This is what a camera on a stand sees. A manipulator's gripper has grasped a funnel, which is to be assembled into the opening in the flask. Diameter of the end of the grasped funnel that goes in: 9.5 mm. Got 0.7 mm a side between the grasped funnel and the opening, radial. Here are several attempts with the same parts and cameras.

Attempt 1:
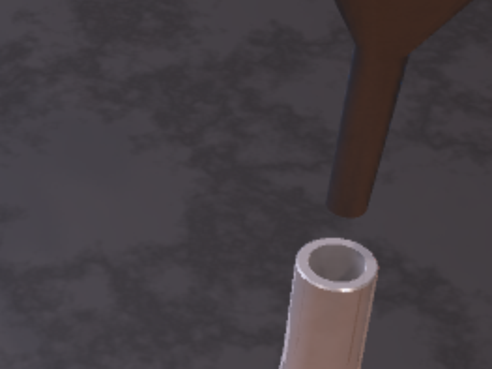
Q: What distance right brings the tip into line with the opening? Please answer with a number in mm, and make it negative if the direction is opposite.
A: 0.0
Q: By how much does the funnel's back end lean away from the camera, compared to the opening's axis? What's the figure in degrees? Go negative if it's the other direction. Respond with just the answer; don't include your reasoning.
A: 2
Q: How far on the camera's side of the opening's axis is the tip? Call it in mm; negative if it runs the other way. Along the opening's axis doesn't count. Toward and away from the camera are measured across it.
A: 0.0
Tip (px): (346, 205)
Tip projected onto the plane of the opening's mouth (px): (337, 262)
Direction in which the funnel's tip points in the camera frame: [-0.05, 0.73, 0.68]

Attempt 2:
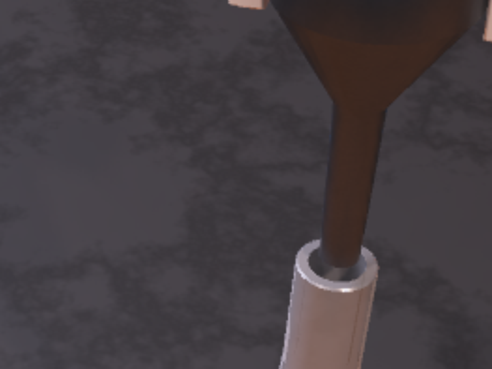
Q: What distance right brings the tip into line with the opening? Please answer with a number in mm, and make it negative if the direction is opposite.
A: -0.2
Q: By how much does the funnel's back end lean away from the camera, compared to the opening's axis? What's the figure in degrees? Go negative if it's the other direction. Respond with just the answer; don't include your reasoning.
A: 2
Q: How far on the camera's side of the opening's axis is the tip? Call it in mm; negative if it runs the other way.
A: 0.3
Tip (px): (339, 255)
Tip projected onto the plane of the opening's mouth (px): (338, 264)
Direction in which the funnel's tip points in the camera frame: [0.01, 0.74, 0.67]

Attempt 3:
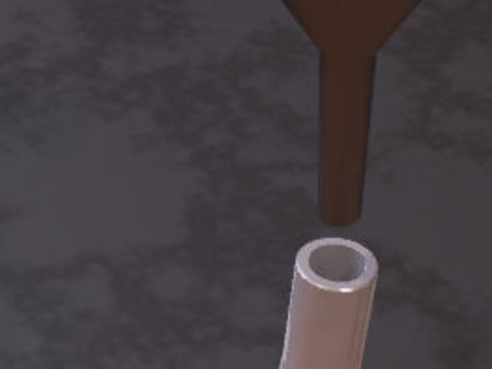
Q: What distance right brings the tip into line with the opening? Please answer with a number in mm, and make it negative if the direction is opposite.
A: 1.0
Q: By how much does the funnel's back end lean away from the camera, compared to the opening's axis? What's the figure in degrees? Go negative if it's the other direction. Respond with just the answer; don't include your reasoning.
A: 0
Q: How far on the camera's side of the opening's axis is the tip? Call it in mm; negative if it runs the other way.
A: 8.5
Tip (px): (339, 213)
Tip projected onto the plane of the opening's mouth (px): (327, 291)
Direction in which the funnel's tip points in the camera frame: [0.08, 0.73, 0.67]

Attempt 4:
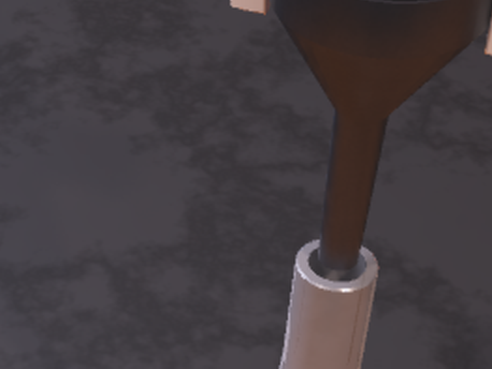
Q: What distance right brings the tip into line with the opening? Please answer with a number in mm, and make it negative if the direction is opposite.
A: 0.0
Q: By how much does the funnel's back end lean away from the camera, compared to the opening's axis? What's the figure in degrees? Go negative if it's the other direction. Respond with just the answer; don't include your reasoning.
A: 0
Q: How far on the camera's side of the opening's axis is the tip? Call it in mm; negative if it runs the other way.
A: 0.0
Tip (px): (338, 257)
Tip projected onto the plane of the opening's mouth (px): (337, 262)
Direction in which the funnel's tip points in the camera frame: [0.00, 0.72, 0.69]

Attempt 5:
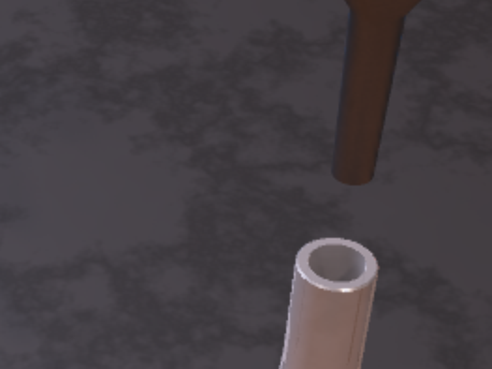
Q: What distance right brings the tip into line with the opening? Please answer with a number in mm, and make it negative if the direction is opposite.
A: -0.1
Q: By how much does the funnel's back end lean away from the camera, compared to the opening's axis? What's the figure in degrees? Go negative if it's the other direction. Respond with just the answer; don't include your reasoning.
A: 0
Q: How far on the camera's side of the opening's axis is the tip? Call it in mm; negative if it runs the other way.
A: -0.6
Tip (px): (352, 172)
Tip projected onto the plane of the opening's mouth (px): (338, 261)
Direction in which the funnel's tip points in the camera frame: [0.01, 0.72, 0.69]

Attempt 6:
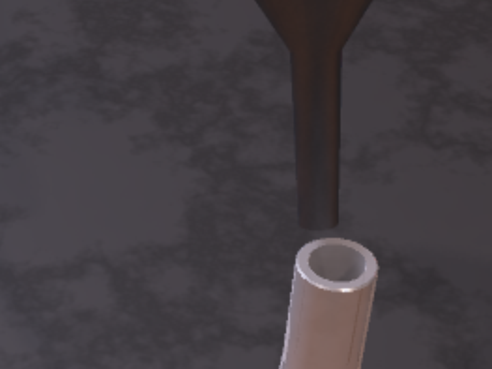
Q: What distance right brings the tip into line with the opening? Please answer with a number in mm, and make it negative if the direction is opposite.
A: 4.7
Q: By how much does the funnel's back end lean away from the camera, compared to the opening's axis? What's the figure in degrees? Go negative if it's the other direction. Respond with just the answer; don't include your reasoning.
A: 17
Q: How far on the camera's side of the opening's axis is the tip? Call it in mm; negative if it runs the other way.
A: -9.3
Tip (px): (318, 223)
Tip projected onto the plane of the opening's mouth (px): (317, 228)
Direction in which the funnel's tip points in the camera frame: [0.08, 0.90, 0.43]

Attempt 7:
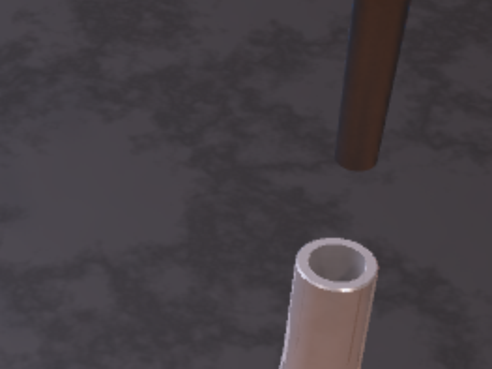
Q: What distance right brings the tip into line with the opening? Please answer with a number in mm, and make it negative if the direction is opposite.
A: -0.3
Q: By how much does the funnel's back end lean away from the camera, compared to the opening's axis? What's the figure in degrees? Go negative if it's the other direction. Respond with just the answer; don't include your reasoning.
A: 1
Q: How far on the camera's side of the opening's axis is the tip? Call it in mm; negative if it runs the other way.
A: 0.6
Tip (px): (355, 158)
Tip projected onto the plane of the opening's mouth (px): (338, 265)
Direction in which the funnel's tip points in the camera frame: [0.00, 0.73, 0.69]

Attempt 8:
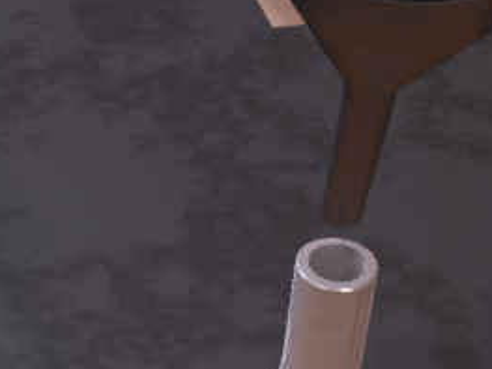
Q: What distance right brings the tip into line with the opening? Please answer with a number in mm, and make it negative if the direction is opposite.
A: 0.7
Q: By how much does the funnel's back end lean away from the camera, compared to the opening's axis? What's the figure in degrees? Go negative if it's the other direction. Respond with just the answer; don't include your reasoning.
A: -9
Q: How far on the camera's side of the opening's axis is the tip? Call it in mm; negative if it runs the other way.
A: -4.2
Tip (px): (341, 213)
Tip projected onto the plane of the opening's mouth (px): (335, 248)
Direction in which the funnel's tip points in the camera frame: [-0.01, 0.60, 0.80]
